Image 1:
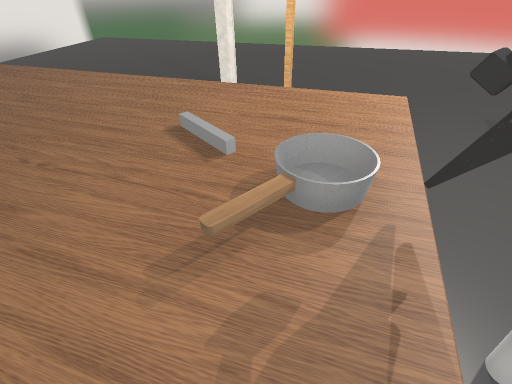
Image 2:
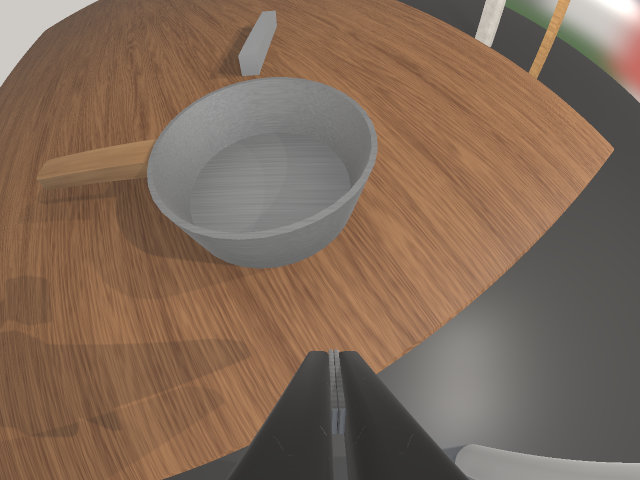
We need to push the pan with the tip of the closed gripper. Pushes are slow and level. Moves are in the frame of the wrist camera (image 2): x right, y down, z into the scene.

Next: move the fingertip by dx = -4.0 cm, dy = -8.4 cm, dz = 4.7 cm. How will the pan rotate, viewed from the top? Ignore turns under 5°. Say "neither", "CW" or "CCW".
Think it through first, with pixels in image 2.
The push goes from (332, 359) to (255, 171).
In image 2, it goes mostly up.
The center of mass is at (250, 172). Projected to the push's height, it's at (243, 142).
The push's line passes through the center of mass.
Pushing up, through the center of mass, slides it with almost no turn.
Answer: neither
